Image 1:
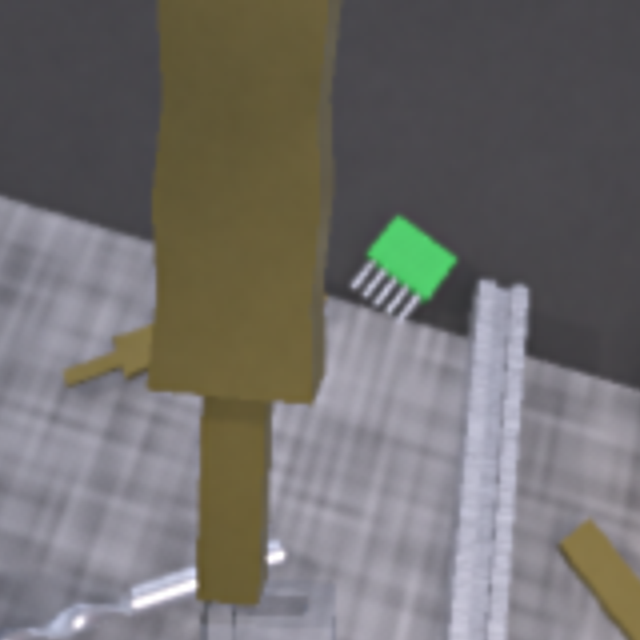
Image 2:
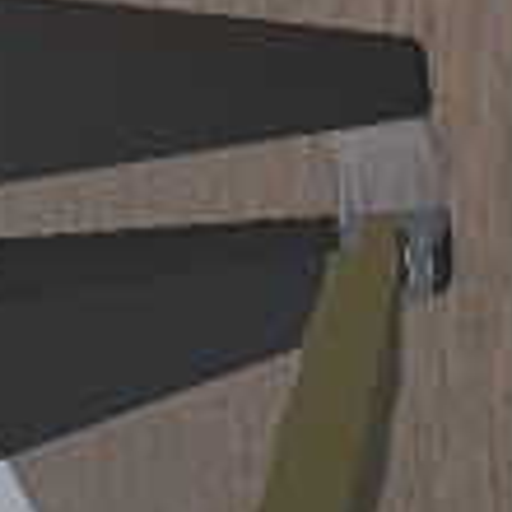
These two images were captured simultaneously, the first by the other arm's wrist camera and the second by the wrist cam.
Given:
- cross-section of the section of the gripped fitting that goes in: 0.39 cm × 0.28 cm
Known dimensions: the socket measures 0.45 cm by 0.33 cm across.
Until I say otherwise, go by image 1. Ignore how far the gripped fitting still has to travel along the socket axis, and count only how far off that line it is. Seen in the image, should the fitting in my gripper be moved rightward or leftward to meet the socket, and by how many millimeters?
Rightward, 2.4 mm
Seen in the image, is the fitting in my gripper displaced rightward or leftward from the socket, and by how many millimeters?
Leftward, 2.4 mm
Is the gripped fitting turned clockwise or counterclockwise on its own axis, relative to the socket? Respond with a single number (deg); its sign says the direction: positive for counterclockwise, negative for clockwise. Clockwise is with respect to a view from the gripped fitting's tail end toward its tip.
-7.6
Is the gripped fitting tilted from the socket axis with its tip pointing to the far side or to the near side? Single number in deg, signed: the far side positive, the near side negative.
6.6
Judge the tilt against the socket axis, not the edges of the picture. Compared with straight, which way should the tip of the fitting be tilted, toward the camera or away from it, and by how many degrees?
Toward the camera, 6.6°
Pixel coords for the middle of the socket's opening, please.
[270, 602]
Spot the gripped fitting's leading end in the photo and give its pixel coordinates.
[231, 592]
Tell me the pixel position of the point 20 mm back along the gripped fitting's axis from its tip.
[242, 273]
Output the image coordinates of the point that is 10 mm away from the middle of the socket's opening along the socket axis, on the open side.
[277, 437]
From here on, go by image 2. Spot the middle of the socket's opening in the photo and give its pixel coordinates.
[388, 262]
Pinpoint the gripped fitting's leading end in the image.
[383, 237]
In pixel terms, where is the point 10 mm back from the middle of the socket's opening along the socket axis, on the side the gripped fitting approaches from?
[389, 321]
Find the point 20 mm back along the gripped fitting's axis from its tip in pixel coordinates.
[354, 364]
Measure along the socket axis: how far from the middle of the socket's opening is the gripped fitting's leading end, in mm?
0.5 mm
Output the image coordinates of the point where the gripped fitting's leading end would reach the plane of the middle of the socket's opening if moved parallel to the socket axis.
[383, 234]
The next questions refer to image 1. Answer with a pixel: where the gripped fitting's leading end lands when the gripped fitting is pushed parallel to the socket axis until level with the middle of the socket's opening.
[230, 601]
